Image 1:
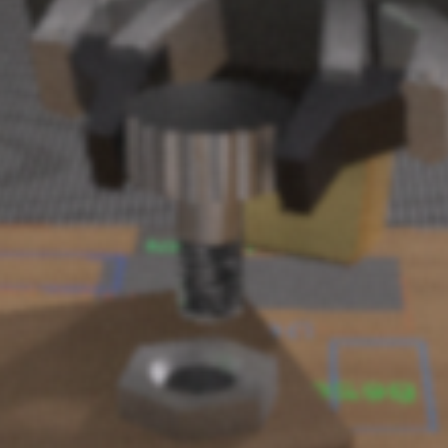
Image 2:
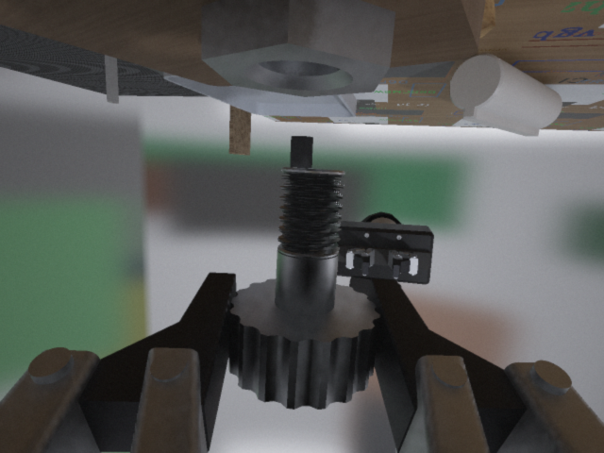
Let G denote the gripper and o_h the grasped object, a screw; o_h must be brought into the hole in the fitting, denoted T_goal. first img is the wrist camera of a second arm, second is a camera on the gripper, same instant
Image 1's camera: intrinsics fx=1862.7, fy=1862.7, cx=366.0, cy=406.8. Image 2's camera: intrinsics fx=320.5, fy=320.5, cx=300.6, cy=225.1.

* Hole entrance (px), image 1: (198, 371)
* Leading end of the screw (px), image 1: (210, 309)
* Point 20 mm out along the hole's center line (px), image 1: (197, 271)
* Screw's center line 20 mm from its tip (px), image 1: (209, 204)
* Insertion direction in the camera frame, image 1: [-0.03, 0.88, 0.47]
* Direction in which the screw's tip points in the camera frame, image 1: [-0.03, 0.89, 0.46]
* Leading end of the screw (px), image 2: (313, 168)
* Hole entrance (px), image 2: (298, 77)
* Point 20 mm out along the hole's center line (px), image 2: (291, 200)
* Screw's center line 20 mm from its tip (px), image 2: (306, 274)
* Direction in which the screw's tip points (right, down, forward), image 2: [0.06, -0.98, -0.18]
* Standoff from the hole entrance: 1.44 cm
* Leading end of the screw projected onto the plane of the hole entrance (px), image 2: (319, 84)
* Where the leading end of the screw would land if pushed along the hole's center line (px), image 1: (211, 382)

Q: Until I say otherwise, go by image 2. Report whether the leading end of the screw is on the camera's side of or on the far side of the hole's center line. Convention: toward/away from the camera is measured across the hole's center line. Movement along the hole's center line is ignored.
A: Far side

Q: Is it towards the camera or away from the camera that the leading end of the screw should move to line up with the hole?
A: Towards

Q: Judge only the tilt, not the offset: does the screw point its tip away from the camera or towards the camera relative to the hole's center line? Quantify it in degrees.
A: 1° away

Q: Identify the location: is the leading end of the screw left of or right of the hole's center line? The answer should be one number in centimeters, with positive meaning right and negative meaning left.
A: 0.35

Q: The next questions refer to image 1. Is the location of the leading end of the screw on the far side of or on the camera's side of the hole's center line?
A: Camera's side

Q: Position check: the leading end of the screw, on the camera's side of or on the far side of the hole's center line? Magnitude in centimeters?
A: 0.41 cm to the camera's side

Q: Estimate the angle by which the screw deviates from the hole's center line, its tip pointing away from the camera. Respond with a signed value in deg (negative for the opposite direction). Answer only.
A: -1

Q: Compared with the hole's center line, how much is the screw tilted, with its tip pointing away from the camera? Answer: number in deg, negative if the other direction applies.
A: -1
